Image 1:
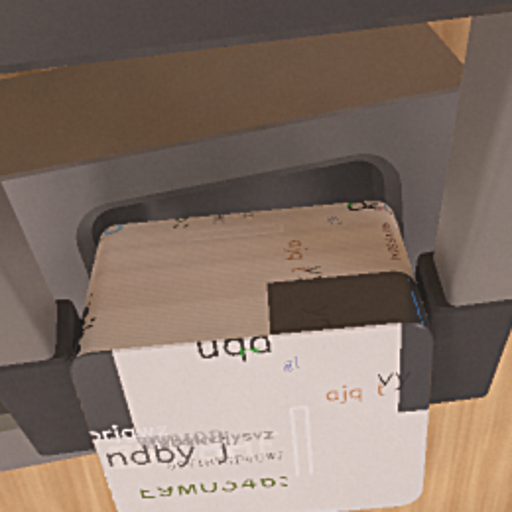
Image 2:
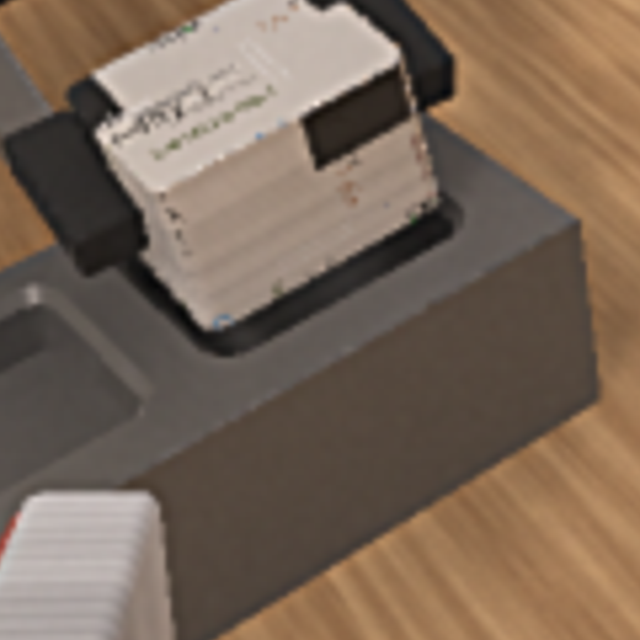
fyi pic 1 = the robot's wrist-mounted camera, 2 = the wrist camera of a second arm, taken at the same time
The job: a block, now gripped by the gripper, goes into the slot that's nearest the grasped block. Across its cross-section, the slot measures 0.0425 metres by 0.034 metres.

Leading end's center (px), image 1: [255, 305]
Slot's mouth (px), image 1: [254, 289]
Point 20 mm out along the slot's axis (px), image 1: [269, 378]
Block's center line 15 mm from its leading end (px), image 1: [258, 374]
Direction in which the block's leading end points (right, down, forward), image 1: [-0.05, -0.65, 0.76]
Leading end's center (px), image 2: [279, 215]
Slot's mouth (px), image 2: [285, 234]
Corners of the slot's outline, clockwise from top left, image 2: [111, 248], [339, 128], [463, 220], [224, 355]
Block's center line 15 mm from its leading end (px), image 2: [251, 137]
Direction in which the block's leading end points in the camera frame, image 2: [0.19, 0.66, 0.73]
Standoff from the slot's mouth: 3.9 mm
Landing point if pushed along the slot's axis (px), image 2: [284, 236]
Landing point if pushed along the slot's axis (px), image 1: [253, 290]

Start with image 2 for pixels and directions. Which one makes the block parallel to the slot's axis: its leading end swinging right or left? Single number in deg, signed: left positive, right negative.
4

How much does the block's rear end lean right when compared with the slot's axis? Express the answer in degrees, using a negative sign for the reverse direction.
-4

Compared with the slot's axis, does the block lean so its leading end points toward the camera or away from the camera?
Away

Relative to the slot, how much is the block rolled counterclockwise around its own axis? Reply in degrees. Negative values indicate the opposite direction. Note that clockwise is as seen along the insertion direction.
-4

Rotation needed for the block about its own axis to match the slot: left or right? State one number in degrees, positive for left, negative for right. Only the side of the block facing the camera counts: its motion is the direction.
-4
